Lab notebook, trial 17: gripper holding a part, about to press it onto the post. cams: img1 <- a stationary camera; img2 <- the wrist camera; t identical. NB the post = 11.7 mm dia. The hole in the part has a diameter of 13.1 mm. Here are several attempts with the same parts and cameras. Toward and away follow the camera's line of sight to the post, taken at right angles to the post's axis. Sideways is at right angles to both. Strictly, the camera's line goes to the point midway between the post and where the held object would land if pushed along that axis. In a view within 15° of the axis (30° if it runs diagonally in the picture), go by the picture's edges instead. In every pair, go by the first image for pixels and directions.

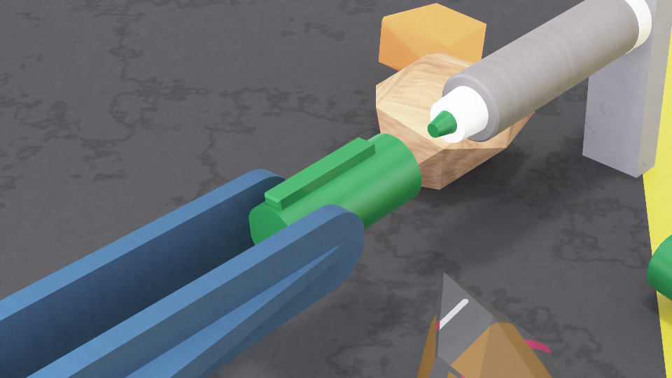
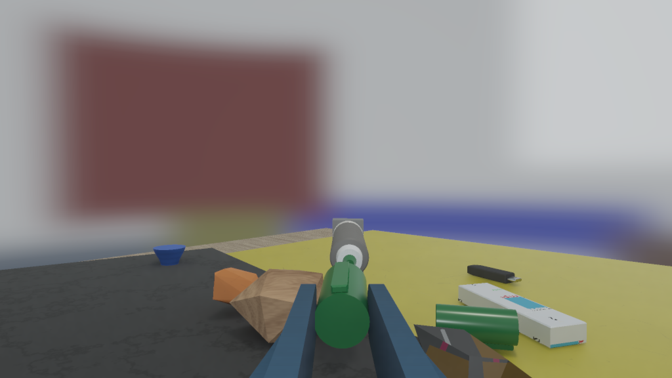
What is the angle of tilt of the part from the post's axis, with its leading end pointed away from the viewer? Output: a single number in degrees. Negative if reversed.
-3
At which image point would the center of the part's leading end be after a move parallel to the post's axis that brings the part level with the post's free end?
[426, 147]
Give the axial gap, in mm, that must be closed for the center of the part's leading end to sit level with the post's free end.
11 mm

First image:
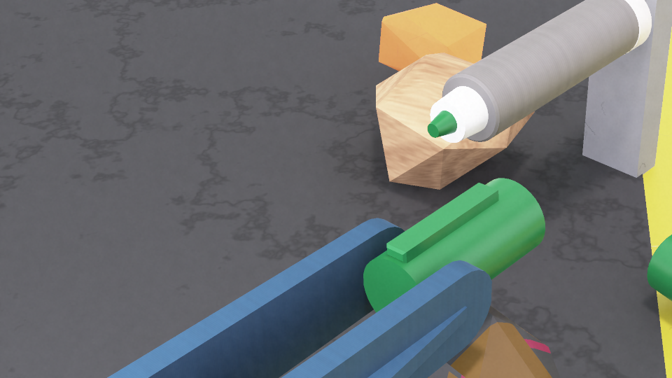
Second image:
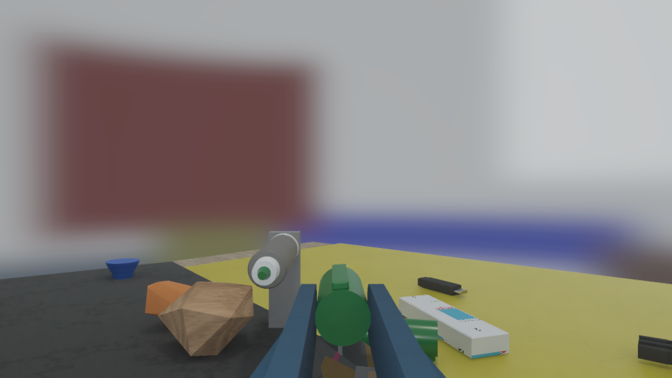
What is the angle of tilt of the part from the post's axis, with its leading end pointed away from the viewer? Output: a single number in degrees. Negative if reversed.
0
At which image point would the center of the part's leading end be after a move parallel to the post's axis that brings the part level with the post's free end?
[547, 190]
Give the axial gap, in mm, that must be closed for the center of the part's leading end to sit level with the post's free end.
12 mm

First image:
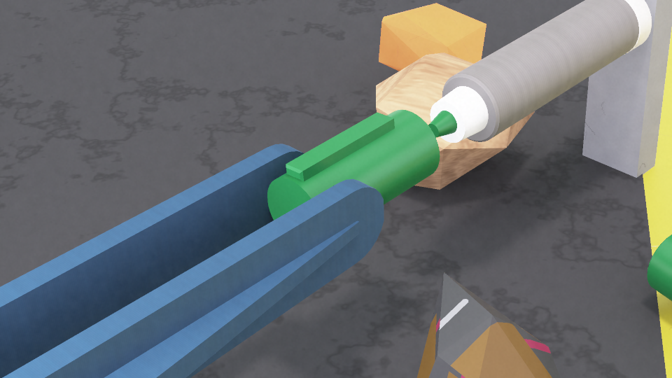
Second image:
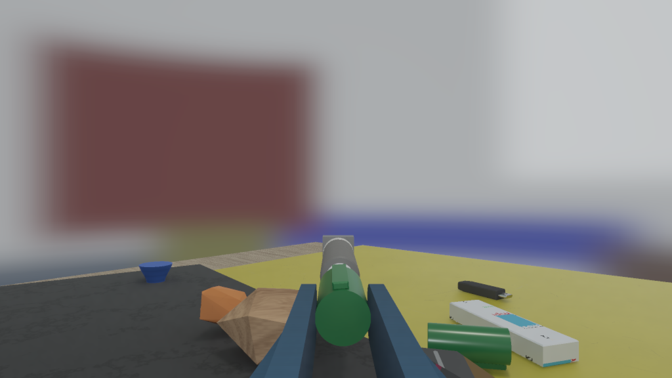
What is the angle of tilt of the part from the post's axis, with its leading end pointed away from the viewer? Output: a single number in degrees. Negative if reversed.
0
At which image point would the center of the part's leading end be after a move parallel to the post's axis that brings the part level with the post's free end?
[432, 130]
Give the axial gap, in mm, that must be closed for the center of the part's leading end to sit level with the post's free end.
7 mm

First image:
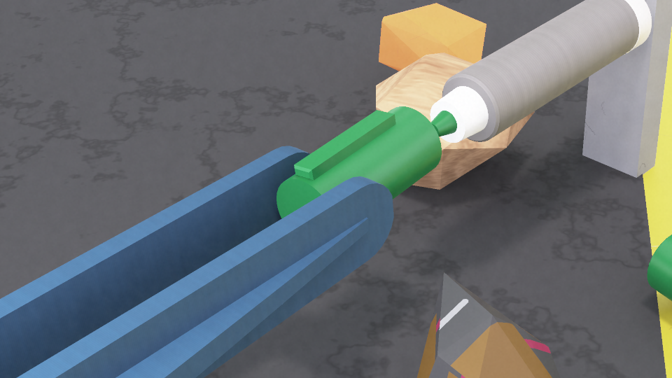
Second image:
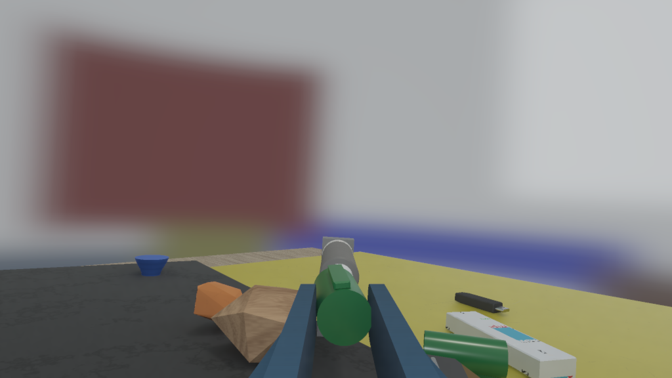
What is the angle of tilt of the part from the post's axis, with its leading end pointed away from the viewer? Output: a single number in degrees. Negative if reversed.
3
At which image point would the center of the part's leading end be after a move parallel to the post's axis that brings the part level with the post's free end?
[426, 130]
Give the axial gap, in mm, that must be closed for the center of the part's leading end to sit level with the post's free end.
5 mm

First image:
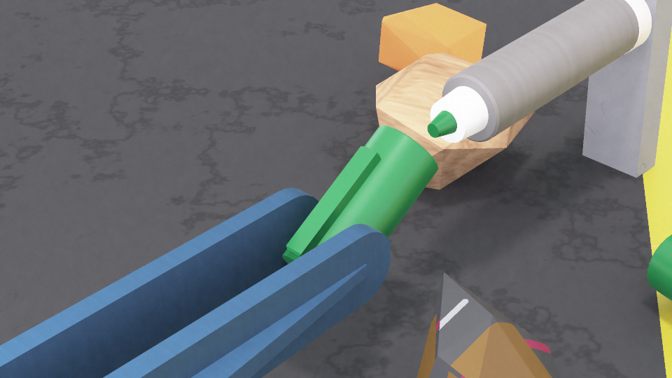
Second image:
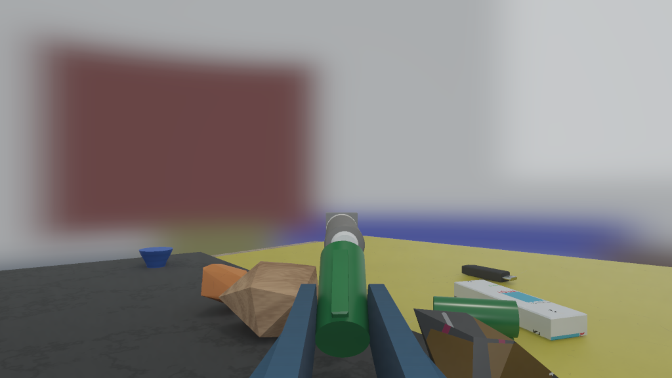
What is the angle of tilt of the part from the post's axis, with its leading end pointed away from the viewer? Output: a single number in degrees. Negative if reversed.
-23
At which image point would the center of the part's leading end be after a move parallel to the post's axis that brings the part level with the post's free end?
[428, 135]
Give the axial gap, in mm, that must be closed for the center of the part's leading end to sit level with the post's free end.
7 mm
